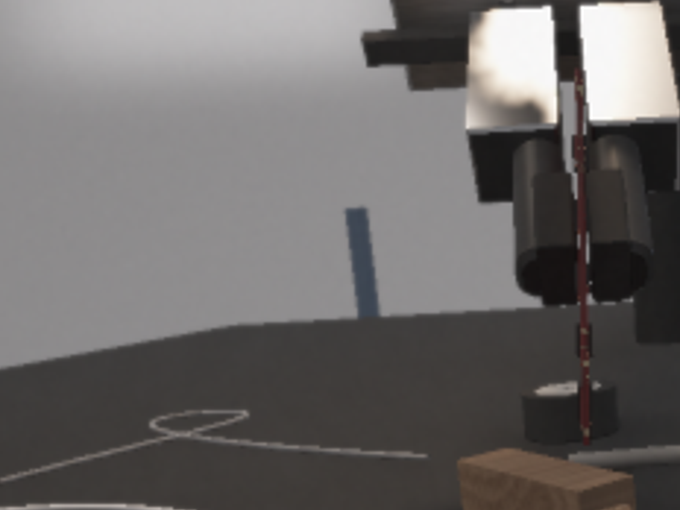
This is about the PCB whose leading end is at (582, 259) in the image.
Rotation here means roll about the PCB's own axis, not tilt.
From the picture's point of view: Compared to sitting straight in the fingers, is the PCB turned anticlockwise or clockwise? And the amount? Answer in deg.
Clockwise, 3.1 degrees

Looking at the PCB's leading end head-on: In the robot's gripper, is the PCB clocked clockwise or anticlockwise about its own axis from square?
Clockwise

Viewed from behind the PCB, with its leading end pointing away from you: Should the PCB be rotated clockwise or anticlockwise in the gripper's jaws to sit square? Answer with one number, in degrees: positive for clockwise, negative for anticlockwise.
3.1

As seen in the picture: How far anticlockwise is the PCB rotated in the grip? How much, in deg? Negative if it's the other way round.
-3.1
